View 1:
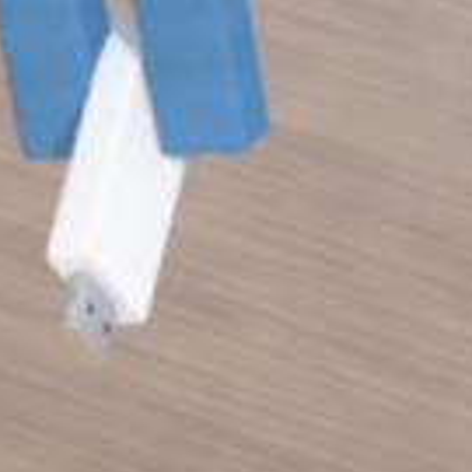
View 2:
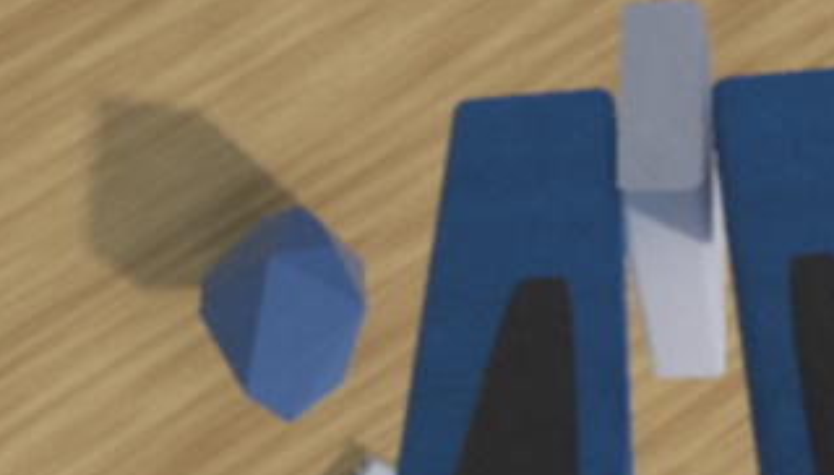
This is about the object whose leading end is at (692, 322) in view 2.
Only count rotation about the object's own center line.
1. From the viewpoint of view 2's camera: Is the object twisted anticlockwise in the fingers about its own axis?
no
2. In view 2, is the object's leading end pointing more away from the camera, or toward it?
away
